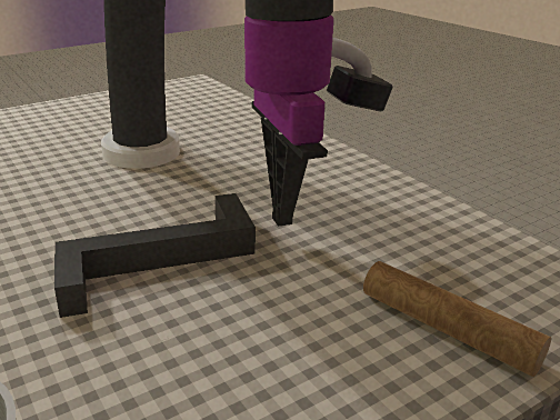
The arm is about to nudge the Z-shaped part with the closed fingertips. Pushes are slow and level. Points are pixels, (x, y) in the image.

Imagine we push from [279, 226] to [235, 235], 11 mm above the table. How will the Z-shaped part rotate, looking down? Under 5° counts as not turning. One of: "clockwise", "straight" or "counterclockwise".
straight
